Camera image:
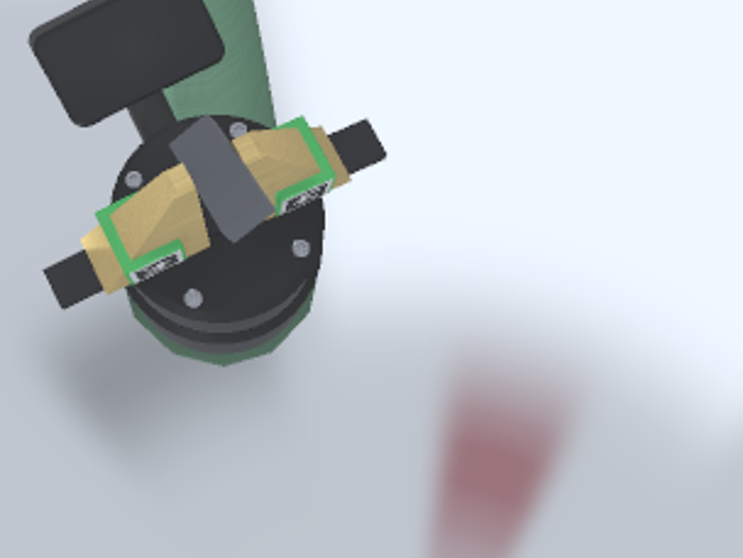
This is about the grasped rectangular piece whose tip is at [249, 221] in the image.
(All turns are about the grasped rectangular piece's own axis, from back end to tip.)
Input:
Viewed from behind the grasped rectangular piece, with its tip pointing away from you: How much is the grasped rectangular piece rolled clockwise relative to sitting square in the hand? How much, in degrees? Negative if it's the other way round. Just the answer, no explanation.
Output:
20
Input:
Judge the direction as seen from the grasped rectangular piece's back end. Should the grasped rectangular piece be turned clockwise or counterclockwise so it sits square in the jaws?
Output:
counterclockwise
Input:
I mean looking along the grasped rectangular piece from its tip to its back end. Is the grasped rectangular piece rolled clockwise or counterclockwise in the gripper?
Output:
counterclockwise
